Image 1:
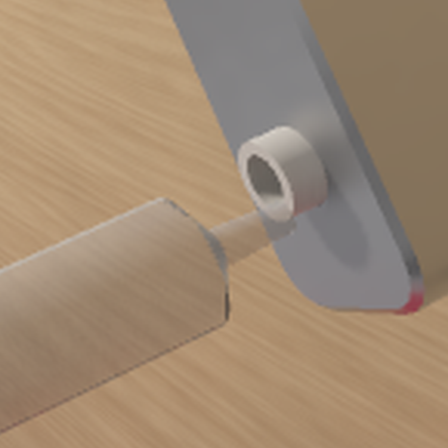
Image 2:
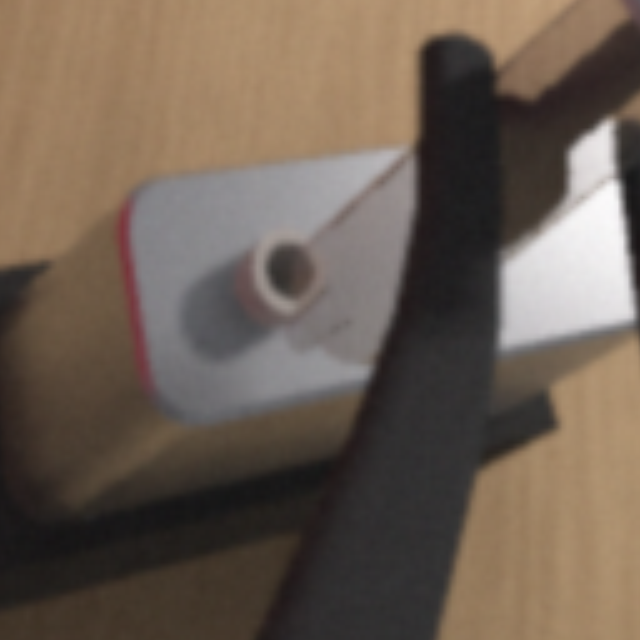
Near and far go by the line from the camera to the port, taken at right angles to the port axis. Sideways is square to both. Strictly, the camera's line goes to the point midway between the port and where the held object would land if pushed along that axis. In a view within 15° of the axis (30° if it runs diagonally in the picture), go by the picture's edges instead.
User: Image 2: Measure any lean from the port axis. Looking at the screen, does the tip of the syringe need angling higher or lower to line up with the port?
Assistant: Higher
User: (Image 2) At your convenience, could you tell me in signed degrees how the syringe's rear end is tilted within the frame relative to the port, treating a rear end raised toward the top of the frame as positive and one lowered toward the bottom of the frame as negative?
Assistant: +3°
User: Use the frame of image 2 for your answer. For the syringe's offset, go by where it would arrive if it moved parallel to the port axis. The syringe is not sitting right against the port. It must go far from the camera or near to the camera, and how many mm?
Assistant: Far from the camera, by 4.8 mm.
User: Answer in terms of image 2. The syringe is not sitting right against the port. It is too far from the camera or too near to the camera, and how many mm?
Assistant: Too near to the camera, by 4.8 mm.
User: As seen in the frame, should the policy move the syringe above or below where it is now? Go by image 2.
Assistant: Above
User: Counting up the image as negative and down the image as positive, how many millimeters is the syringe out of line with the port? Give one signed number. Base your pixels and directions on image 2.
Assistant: +5.6 mm
